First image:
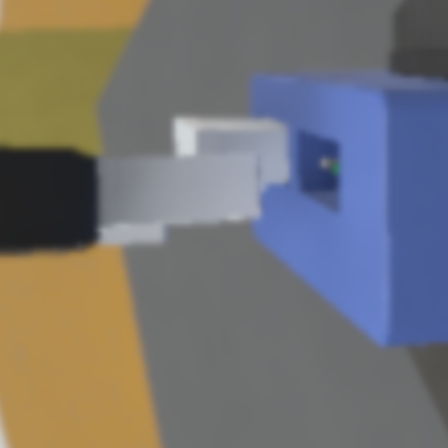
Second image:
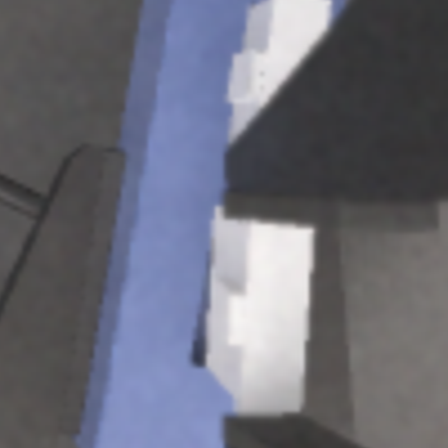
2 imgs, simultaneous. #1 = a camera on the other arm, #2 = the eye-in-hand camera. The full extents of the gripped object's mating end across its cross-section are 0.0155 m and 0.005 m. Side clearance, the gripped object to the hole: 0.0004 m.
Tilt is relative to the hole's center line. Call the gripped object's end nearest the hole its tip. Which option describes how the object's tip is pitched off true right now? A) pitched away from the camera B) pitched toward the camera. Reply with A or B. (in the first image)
A
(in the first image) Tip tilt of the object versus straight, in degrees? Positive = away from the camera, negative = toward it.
+7°
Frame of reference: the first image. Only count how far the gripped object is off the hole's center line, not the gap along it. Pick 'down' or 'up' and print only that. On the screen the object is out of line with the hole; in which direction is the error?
down
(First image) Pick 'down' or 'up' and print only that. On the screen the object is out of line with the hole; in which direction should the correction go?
up
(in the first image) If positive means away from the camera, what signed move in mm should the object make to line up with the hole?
-0.9 mm
